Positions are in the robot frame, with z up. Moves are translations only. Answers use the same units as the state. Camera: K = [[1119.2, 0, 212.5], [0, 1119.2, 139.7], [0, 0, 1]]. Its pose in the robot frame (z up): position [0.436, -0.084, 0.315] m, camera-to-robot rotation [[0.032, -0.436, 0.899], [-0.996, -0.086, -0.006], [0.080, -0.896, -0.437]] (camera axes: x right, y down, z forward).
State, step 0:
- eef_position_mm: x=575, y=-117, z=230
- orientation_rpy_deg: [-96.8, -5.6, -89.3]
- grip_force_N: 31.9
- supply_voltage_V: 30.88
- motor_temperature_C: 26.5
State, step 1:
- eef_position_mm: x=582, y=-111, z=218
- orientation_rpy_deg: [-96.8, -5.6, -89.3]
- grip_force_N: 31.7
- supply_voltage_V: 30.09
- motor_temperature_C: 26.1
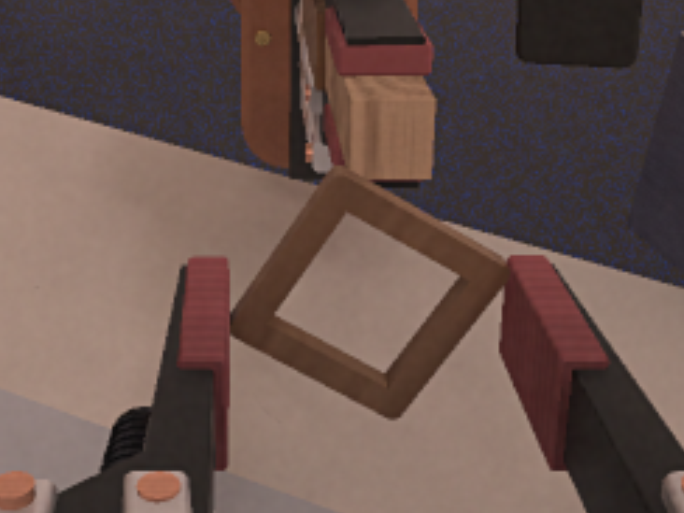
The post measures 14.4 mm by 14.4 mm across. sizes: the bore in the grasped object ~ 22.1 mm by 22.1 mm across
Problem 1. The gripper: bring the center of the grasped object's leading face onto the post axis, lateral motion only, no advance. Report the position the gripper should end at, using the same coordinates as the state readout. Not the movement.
x=584, y=-116, z=234
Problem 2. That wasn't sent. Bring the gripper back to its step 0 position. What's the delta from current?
x=-7, y=-6, z=12
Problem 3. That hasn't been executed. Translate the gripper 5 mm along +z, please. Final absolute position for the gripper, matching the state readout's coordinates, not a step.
x=582, y=-111, z=223
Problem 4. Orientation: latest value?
[-96.8, -5.6, -89.3]
